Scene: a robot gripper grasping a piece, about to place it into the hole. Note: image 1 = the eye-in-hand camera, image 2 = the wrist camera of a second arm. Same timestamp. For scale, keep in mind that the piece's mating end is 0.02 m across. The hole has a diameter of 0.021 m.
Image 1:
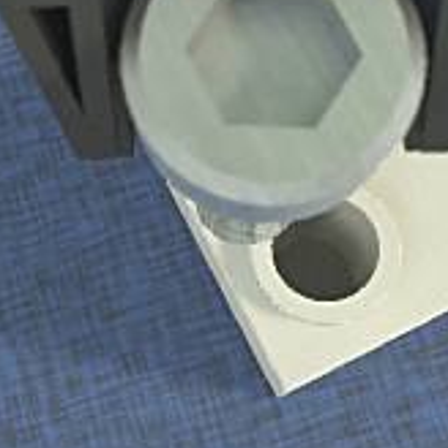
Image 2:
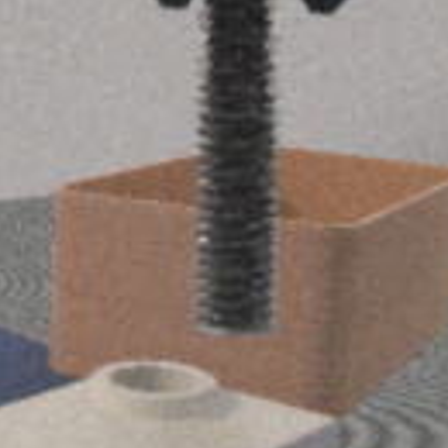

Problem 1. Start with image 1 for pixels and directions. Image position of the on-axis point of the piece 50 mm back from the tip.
(254, 144)

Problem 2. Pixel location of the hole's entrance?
(325, 248)

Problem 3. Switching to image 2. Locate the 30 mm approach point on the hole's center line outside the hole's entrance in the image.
(161, 252)

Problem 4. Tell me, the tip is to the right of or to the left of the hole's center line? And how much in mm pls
Right, 17.5 mm

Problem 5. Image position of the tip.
(234, 327)

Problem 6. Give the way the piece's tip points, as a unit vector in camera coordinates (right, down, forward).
[0.00, 0.99, 0.17]

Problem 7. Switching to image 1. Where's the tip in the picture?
(245, 194)

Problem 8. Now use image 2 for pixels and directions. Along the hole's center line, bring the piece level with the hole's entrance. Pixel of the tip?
(230, 383)

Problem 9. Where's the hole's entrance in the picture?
(154, 378)

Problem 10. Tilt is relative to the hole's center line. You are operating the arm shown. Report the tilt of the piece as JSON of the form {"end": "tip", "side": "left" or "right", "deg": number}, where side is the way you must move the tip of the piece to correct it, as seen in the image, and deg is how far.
{"end": "tip", "side": "left", "deg": 2.8}

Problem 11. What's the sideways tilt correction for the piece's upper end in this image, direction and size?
Right, 2.8°

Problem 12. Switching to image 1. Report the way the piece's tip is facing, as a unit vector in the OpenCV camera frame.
[0.06, 0.19, 0.98]

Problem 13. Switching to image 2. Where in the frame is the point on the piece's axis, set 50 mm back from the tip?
(237, 108)

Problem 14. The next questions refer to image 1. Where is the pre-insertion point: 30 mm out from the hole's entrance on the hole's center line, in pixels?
(336, 223)

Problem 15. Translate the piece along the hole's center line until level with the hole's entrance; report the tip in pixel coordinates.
(245, 206)

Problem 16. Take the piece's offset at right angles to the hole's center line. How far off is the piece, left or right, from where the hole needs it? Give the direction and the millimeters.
15.4 mm left

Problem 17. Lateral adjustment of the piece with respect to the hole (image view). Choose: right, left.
Right
